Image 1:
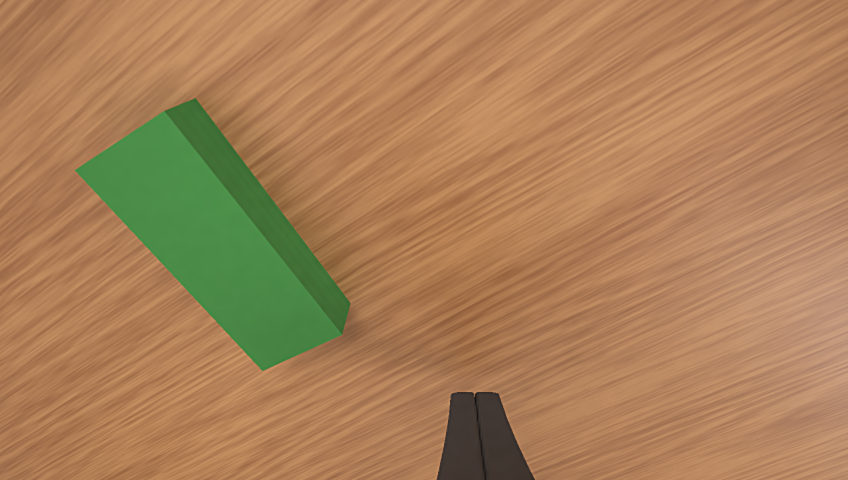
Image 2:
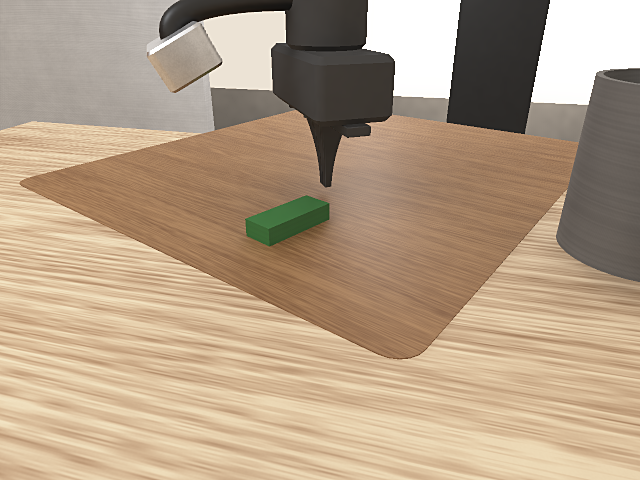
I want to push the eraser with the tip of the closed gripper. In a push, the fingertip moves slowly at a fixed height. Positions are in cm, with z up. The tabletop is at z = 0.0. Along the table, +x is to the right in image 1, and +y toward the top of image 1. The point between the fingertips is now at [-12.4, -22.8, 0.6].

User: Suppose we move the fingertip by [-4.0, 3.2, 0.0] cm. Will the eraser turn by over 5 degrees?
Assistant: No.

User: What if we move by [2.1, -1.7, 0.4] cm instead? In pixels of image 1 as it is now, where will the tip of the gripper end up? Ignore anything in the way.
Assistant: [559, 461]
